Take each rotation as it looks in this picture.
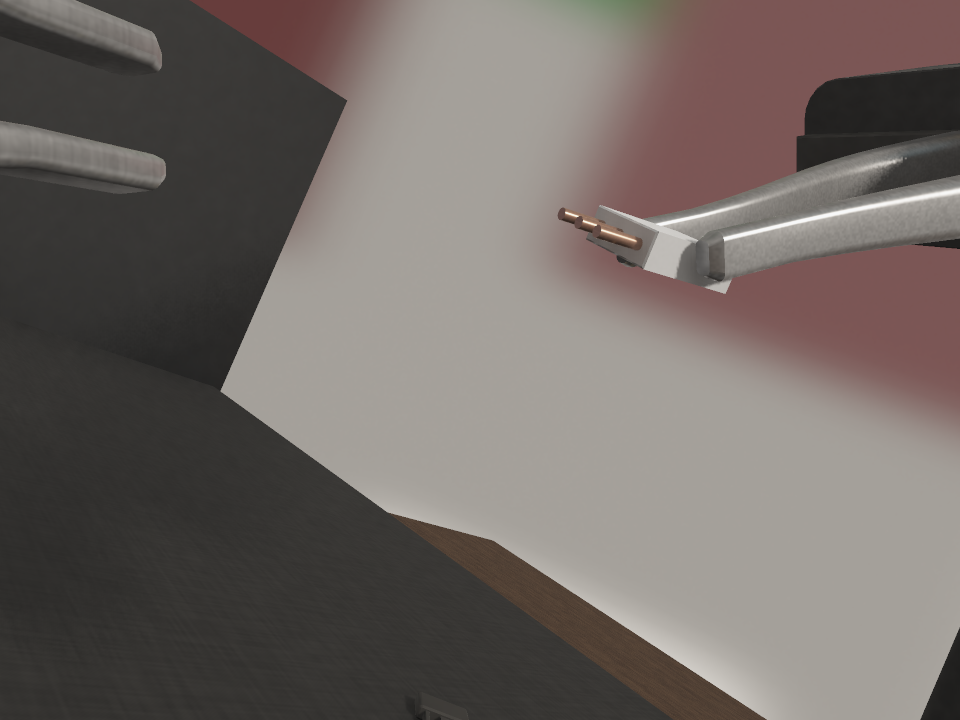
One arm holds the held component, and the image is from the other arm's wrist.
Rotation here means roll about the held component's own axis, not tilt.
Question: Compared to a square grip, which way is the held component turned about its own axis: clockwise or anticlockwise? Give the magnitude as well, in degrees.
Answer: clockwise, 12 degrees
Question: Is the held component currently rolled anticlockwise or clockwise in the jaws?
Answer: clockwise
